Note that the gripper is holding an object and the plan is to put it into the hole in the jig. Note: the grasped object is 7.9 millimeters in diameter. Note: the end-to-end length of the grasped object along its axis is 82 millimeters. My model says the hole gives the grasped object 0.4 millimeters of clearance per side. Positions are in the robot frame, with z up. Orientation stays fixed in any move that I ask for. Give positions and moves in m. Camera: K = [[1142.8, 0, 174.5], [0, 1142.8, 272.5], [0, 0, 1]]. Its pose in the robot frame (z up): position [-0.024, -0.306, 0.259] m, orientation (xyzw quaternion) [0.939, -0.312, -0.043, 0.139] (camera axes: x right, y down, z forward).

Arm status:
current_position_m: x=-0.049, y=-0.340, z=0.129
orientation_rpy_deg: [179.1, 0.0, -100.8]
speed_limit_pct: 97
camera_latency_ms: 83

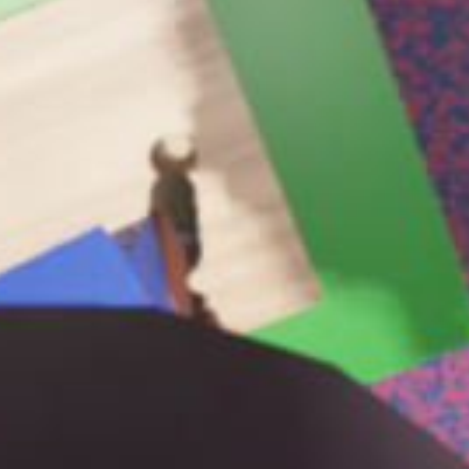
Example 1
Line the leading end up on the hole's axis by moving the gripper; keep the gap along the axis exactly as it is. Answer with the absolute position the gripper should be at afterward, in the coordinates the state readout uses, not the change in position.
x=-0.049, y=-0.340, z=0.129

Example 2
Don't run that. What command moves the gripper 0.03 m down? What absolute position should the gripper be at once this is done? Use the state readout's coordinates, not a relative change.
x=-0.049, y=-0.340, z=0.099
